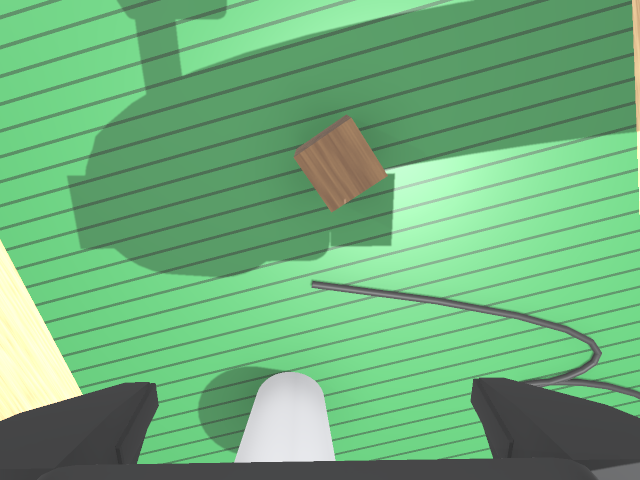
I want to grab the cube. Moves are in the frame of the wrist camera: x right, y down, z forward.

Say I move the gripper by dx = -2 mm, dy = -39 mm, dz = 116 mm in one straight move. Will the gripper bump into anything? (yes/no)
no

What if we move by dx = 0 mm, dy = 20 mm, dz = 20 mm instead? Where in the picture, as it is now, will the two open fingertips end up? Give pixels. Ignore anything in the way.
(180, 434) and (450, 430)

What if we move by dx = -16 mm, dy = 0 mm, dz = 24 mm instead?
(136, 368) and (399, 365)

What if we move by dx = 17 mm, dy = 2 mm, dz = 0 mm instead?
(218, 401) and (531, 396)
